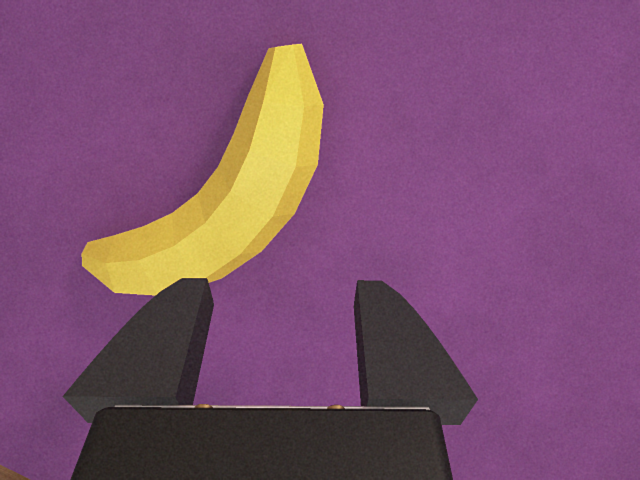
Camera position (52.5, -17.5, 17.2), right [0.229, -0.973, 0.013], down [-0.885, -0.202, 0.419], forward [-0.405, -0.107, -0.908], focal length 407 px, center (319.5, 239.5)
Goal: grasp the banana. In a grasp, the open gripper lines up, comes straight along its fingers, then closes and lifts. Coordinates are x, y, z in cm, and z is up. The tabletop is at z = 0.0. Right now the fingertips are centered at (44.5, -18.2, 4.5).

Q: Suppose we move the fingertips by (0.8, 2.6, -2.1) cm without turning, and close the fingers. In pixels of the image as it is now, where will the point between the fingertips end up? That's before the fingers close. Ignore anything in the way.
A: (227, 235)

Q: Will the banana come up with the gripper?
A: No

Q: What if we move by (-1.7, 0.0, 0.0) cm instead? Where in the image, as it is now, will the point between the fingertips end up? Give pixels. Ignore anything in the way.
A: (274, 329)

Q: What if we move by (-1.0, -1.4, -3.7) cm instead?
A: (314, 273)

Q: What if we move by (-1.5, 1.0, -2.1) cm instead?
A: (256, 288)
